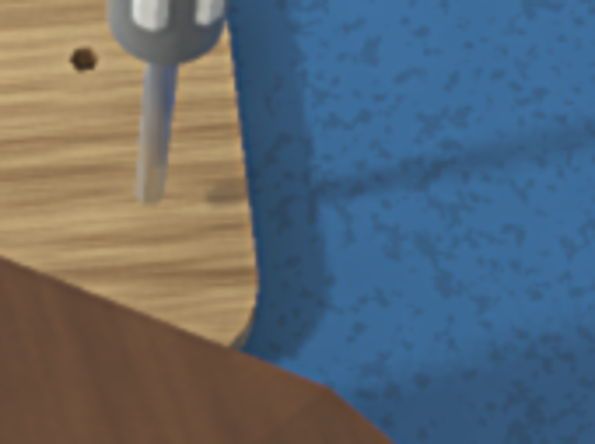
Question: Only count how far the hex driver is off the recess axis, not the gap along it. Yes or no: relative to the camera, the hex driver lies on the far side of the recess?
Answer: No
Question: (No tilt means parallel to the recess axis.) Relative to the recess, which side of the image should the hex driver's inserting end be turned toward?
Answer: Right
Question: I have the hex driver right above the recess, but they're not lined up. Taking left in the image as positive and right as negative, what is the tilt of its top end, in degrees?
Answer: -5°
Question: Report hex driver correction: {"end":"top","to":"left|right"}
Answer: {"end":"top","to":"left"}
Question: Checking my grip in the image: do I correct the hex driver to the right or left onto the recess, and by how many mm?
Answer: Left, 5.9 mm
